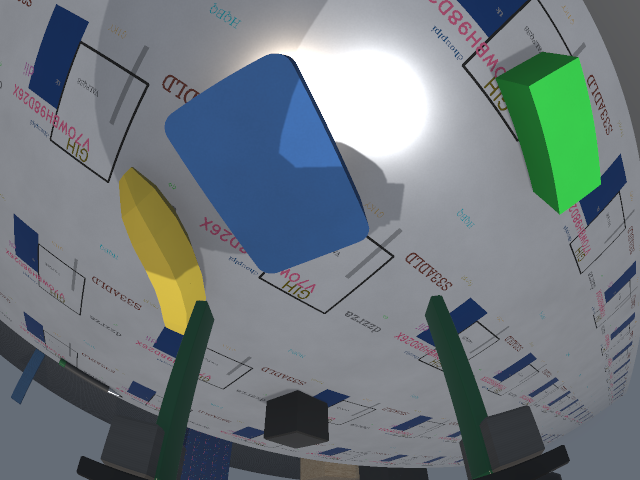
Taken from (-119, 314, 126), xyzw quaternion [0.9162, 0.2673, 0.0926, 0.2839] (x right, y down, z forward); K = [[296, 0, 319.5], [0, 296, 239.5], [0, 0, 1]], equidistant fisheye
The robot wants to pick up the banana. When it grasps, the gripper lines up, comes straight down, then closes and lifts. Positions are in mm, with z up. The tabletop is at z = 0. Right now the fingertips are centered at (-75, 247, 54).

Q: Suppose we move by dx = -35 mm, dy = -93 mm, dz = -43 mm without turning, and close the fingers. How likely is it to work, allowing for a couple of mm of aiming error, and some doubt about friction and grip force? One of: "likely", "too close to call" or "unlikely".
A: too close to call

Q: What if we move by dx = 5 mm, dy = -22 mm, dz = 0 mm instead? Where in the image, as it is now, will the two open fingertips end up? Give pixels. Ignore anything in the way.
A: (207, 341) and (397, 339)

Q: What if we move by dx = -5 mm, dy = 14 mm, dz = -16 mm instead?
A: (221, 252) and (431, 247)

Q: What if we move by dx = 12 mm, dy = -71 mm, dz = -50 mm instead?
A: (215, 318) and (338, 319)

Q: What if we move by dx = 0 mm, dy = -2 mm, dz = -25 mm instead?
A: (224, 270) and (408, 266)

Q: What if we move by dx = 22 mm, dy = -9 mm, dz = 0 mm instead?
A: (255, 341) and (444, 332)
